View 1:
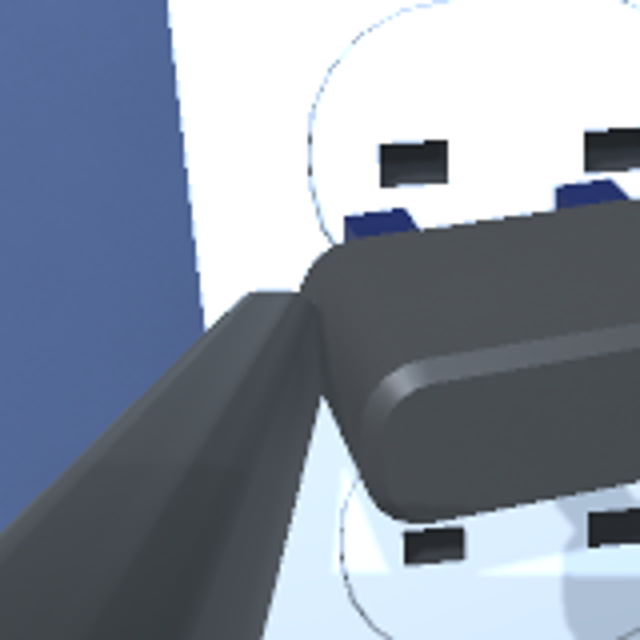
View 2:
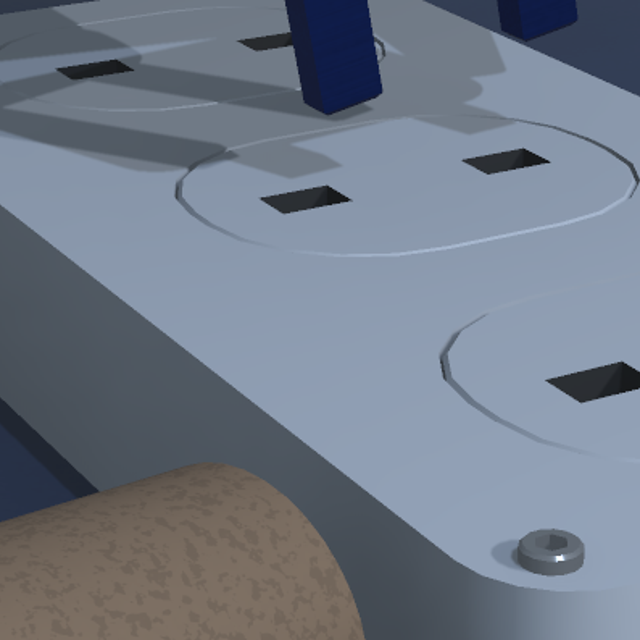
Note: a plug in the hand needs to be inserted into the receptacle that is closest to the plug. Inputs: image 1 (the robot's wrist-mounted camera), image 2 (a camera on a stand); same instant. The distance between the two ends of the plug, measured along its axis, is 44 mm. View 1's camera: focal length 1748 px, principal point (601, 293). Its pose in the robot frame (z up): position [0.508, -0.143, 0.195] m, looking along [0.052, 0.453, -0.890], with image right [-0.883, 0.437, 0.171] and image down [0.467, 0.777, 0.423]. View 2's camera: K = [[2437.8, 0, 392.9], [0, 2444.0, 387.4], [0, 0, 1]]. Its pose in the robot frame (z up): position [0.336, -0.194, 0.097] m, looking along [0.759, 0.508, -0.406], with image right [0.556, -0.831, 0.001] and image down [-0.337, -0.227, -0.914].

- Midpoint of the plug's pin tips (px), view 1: (479, 212)
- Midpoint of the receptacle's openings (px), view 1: (516, 157)
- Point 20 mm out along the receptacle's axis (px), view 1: (542, 229)
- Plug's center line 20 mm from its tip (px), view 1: (541, 293)
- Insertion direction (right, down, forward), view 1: [-0.17, -0.42, 0.89]
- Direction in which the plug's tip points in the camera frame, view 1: [-0.34, -0.41, 0.84]
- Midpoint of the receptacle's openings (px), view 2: (407, 179)
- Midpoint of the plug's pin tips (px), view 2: (444, 65)
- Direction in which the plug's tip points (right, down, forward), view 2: [0.16, 0.87, 0.47]
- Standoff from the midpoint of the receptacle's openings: 9.9 mm
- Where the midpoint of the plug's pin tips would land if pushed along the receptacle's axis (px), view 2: (443, 165)
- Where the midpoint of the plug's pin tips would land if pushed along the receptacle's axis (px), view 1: (469, 177)

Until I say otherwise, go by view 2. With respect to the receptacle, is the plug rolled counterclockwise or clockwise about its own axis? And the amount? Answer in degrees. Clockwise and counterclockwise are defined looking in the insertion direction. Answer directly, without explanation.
0°

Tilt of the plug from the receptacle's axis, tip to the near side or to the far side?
Far side

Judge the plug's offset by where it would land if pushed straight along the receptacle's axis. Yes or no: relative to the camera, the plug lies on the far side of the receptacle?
Yes
